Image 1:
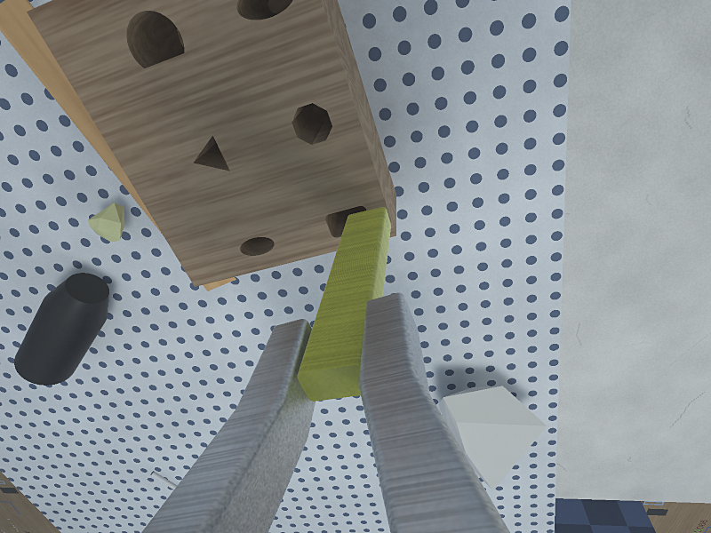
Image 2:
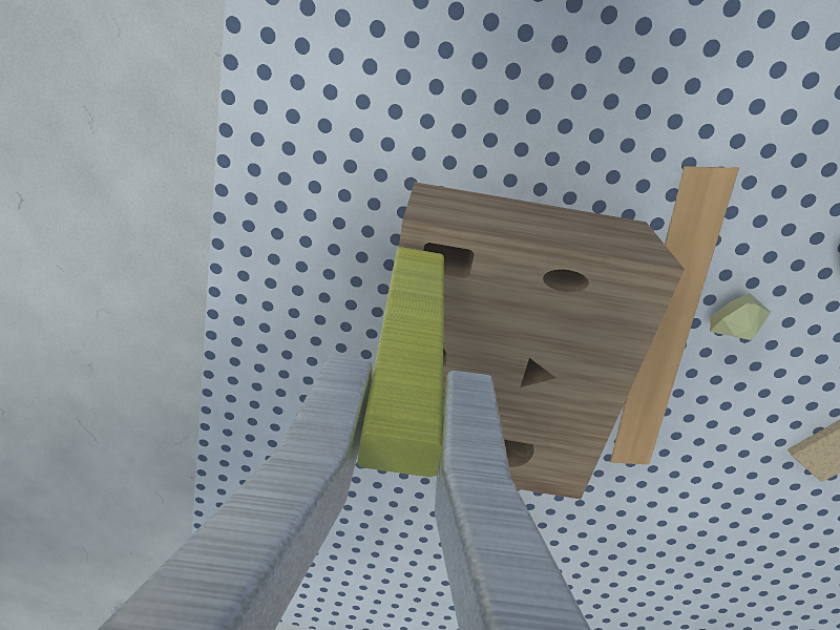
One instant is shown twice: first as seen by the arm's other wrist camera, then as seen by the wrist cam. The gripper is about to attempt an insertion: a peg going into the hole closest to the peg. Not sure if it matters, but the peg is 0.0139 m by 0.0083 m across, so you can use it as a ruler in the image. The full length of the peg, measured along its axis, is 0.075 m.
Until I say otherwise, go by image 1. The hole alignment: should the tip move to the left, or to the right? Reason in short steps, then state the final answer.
Tip at [369, 221], hole at [348, 222]
Gap along the axis ≈ 4.6 mm
Pushed straight in, it lands at [370, 215]
Its miss has a component of 20.3 px to the right
Scale that way ≈ 2.83 px/mm
Offset = 20.3 / 2.83 = 7.2 mm
Answer: left
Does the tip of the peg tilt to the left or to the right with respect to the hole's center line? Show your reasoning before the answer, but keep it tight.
Tip at [369, 221]
50 mm back along its center line: [350, 309]
If it were straight, that would be at [358, 310]
The difference has a component of 8.4 px to the left
At about 4.04 px/mm, that's 8.4 / 4.04 = 2.1 mm
Its tail end leans asin(2.1 / 50) = 2° that way, so its tip points to the right
Answer: right
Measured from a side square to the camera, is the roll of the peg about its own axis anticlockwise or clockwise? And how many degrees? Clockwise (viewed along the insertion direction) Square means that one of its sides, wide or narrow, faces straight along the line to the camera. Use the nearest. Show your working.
Across its tip, its midline runs from [350, 225] to [388, 217]
Square to the camera, that would run from [349, 217] to [389, 225]
So it's rolled about 28° anticlockwise
Answer: anticlockwise, 28 degrees
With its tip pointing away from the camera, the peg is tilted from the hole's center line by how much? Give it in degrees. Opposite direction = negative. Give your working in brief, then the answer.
If it were straight, the peg would be seen about 26° from end-on
It's seen about 26° from end-on
Its tail end leans 26 - 26 = 0°
Answer: 0
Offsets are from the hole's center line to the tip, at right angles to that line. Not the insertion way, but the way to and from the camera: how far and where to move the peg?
3.8 mm farther from the camera
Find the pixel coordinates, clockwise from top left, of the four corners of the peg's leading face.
[346, 215], [385, 206], [392, 227], [353, 236]
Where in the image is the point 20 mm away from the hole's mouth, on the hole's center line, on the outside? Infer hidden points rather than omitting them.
[342, 249]
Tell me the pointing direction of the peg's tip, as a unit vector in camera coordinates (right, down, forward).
[0.11, -0.52, 0.85]
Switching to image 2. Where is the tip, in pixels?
[418, 263]
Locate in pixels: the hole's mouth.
[446, 260]
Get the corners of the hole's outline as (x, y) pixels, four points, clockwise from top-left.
[424, 241], [475, 250], [468, 279], [419, 270]
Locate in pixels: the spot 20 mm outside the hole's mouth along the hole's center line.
[444, 292]
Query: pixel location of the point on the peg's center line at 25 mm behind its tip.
[414, 307]
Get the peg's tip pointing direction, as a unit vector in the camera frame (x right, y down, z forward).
[0.03, -0.52, 0.85]
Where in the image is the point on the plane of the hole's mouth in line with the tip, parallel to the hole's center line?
[420, 256]
